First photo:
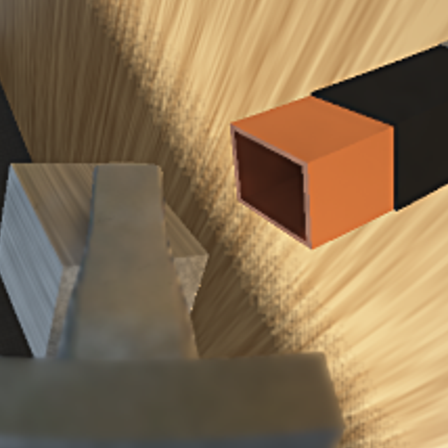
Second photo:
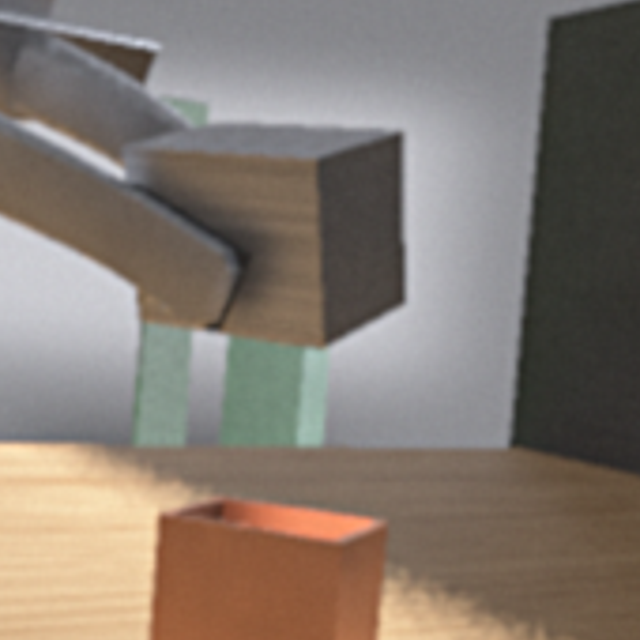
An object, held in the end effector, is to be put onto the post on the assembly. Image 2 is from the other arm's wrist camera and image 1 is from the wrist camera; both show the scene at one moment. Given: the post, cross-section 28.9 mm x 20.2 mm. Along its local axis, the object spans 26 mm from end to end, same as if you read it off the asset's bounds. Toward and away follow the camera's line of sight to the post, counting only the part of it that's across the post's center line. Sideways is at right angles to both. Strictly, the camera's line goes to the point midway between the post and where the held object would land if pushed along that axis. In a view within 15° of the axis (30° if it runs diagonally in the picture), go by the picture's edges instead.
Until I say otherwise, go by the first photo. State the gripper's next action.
Tilt the object's back end 14° down in the image and 10° away from the camera, pivoting on its leading end. Turn it 10° counterclockwise, as seen from its back end. Move the object 5.4 mm up in the image and 1.8 mm away from the camera. Then slide it straight on.
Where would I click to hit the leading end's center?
(155, 255)
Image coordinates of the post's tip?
(269, 184)
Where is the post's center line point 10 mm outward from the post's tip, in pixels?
(229, 199)
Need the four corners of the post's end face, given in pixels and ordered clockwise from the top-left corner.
(229, 123), (307, 163), (311, 250), (237, 200)
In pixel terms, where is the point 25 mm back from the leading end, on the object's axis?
(32, 264)
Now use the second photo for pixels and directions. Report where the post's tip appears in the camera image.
(275, 517)
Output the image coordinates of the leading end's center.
(272, 313)
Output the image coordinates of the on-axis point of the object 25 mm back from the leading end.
(263, 148)
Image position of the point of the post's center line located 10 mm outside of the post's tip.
(280, 451)
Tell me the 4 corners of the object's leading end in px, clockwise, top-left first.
(137, 322), (230, 282), (406, 305), (323, 351)
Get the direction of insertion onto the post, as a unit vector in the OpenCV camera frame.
[-0.08, 0.99, 0.08]
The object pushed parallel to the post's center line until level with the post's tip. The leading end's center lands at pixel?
(257, 510)
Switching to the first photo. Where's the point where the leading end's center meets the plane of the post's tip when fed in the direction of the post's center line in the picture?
(282, 205)
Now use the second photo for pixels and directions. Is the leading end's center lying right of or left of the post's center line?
Left
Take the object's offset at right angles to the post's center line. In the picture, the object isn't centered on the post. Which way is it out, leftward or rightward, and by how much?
Leftward, 2.7 mm
